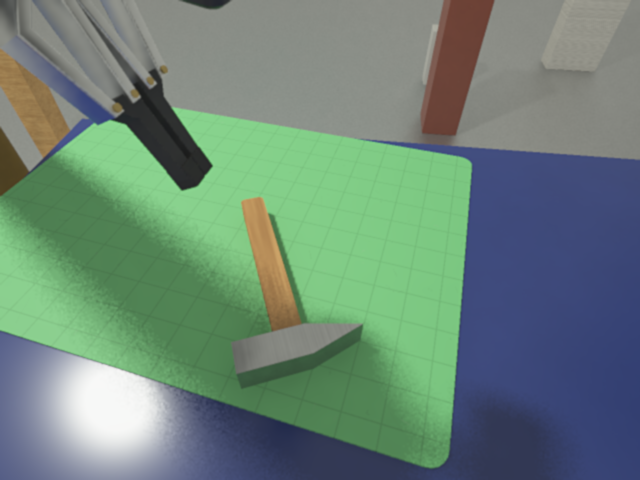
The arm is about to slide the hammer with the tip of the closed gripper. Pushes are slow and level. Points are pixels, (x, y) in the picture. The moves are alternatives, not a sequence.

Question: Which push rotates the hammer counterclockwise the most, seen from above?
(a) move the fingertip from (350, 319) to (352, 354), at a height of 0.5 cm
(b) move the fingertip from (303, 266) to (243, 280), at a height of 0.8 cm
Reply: (b)
